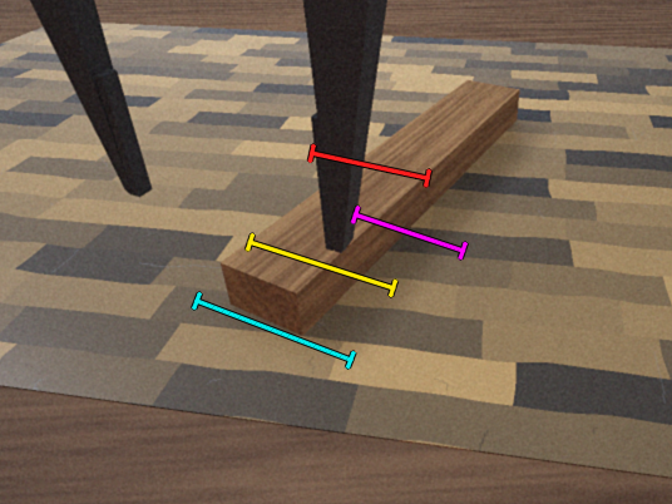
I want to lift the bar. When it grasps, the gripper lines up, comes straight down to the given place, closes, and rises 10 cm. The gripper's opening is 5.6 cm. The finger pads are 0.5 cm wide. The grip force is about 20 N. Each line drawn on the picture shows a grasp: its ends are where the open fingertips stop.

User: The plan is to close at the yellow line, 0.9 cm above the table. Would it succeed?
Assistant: Yes
